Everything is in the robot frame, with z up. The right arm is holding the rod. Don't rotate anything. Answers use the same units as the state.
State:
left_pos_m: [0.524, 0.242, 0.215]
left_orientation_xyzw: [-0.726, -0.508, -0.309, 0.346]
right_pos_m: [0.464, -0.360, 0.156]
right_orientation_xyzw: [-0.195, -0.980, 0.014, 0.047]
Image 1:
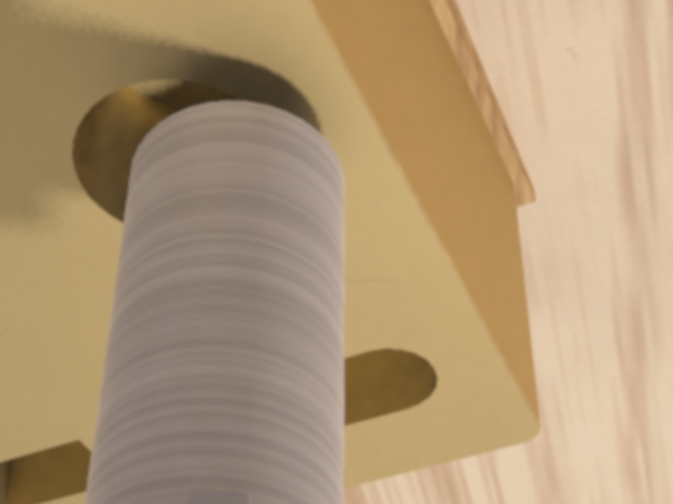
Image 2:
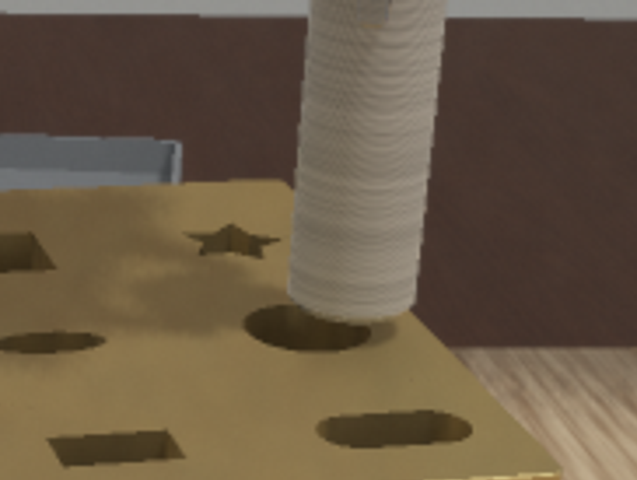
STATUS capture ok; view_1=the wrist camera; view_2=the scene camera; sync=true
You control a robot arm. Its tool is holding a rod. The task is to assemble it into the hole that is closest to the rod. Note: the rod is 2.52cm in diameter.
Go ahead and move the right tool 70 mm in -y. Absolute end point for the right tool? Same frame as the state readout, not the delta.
[0.464, -0.430, 0.156]
